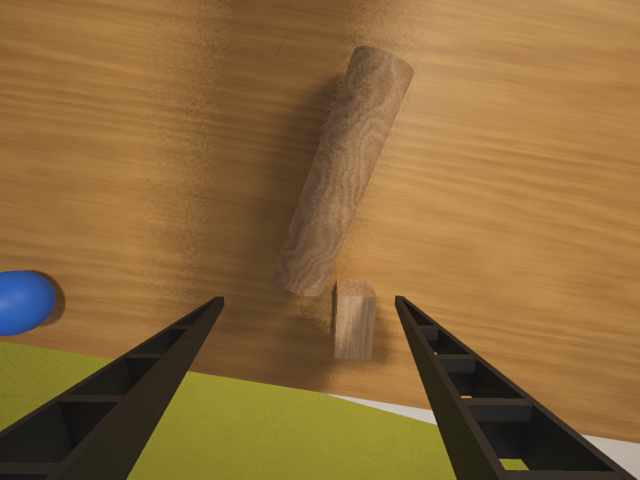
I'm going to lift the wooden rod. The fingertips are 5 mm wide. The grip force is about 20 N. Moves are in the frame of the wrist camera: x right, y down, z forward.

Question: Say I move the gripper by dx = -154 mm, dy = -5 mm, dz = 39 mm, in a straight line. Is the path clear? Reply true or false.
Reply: true

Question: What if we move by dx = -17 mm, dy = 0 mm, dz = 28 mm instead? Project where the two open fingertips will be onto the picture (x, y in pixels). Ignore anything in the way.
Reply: (209, 290) and (351, 290)

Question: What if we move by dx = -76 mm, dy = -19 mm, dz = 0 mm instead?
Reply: (58, 259) and (226, 257)

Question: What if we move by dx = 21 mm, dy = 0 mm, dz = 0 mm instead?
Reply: (268, 300) and (440, 300)

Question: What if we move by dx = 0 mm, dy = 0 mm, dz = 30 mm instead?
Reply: (240, 290) and (381, 289)

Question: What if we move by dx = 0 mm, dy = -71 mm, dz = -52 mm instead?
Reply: (169, 93) and (439, 86)

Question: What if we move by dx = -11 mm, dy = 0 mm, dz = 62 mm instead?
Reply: (235, 282) and (354, 281)

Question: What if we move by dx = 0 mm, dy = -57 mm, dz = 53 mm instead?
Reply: (250, 193) and (374, 192)
